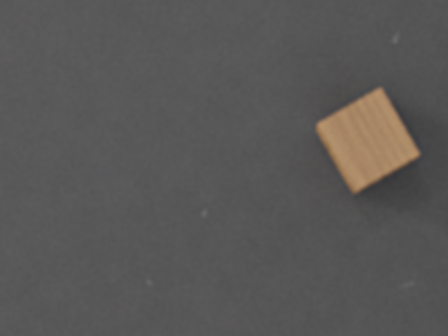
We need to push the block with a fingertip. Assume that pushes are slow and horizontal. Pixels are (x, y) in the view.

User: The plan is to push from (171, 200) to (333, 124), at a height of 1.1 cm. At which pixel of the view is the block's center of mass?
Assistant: (366, 142)

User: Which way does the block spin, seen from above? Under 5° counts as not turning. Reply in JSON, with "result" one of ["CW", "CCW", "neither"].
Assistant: {"result": "CW"}
